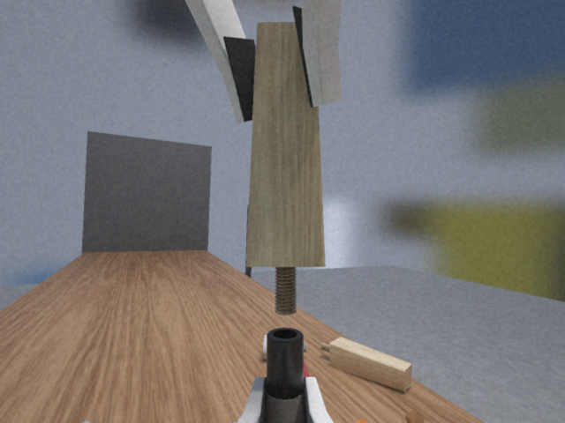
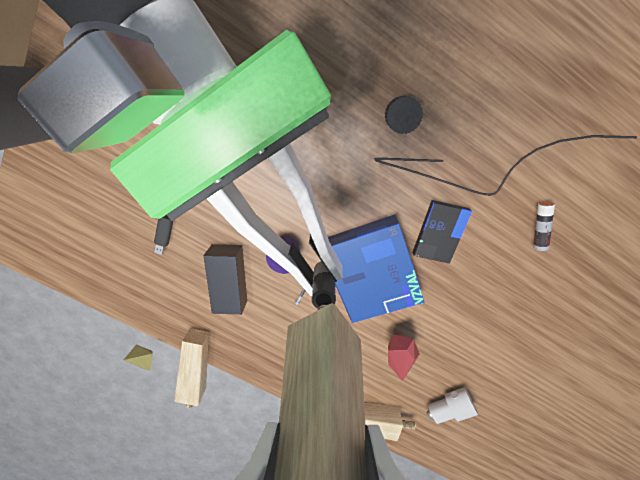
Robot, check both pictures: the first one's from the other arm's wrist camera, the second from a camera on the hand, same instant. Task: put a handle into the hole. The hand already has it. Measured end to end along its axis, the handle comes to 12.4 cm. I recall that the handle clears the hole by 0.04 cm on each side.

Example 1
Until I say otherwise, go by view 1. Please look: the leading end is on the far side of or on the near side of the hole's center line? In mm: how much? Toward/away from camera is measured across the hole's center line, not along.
2.1 mm to the far side
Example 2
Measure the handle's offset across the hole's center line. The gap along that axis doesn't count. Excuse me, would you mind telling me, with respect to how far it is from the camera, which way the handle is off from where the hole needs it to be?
Too far from the camera
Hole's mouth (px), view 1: (285, 333)
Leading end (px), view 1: (285, 312)
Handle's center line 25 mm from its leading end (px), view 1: (285, 256)
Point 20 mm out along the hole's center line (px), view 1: (285, 288)
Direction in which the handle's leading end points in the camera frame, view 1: [0.00, 1.00, -0.02]
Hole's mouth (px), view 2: (323, 300)
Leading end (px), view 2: (324, 310)
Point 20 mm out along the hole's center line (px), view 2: (323, 319)
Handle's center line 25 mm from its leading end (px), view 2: (324, 336)
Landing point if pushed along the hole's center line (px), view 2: (325, 302)
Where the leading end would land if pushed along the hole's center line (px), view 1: (285, 332)
